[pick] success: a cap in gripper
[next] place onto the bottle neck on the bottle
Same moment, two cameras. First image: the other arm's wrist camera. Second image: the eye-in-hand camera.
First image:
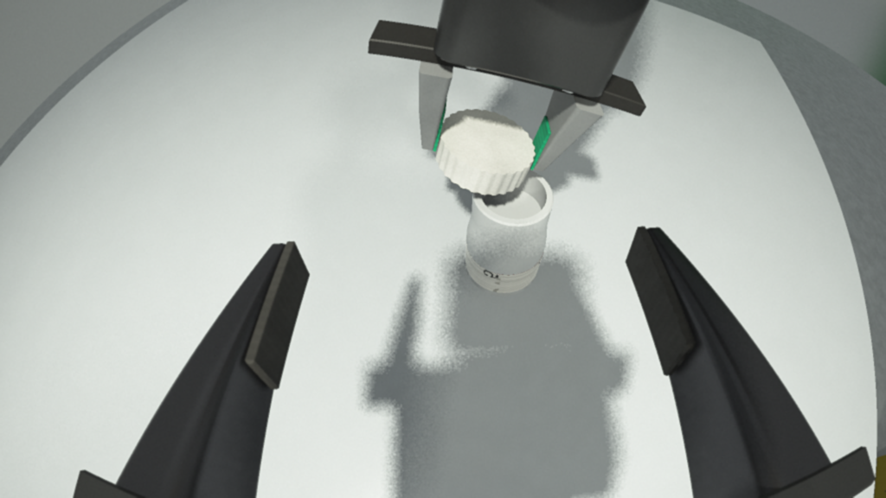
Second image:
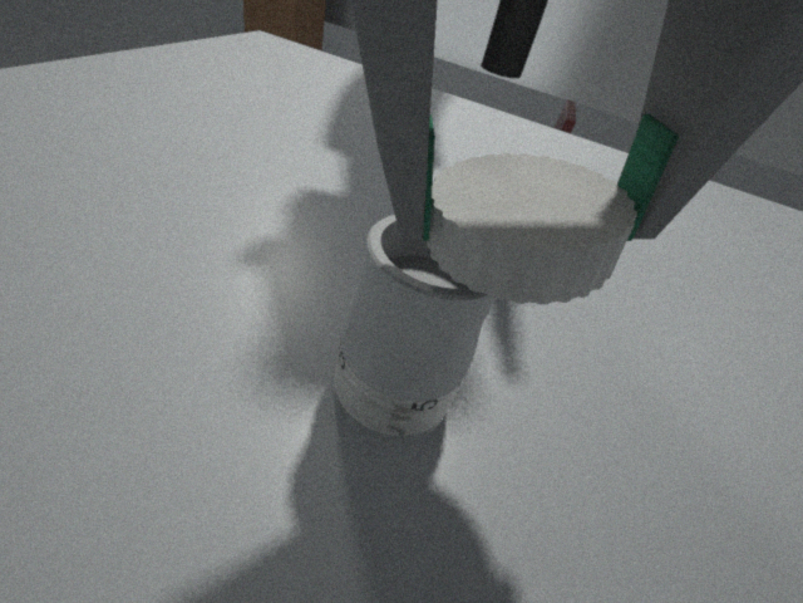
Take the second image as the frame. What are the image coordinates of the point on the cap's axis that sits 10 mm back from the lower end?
(526, 204)
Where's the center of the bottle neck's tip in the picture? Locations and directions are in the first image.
(513, 192)
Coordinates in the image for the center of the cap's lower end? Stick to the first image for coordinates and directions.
(481, 159)
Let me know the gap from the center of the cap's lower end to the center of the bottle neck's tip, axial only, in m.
0.0113 m
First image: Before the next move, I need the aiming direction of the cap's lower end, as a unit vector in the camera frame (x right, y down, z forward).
[-0.18, 0.54, 0.82]
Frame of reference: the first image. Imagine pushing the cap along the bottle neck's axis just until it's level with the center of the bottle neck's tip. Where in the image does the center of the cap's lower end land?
(480, 177)
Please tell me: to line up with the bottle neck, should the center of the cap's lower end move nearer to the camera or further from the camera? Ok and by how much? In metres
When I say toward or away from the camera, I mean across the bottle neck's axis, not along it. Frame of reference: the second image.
Further, 0.0033 m
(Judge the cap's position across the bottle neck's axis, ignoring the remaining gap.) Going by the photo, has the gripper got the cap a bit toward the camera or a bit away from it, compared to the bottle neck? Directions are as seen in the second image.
A bit toward the camera, 3.3 mm.
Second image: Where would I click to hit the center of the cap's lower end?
(517, 243)
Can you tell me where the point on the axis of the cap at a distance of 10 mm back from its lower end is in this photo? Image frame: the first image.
(487, 143)
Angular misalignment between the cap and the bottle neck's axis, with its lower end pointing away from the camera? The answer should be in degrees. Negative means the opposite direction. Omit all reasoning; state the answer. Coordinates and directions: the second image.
+4
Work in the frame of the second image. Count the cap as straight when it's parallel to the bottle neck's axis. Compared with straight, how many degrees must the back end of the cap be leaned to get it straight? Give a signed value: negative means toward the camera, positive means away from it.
+4°
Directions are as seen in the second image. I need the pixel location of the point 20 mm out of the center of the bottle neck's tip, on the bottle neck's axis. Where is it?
(462, 178)
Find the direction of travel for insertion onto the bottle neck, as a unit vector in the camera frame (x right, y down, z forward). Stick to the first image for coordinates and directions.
[0.03, 0.56, 0.83]
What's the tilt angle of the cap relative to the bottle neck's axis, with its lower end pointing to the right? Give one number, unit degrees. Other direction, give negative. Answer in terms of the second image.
+12
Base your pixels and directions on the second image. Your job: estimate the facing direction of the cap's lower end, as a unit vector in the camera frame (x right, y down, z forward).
[0.00, 0.74, 0.67]
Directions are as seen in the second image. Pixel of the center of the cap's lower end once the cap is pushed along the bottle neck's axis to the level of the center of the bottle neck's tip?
(499, 280)
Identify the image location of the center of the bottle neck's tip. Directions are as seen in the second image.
(438, 249)
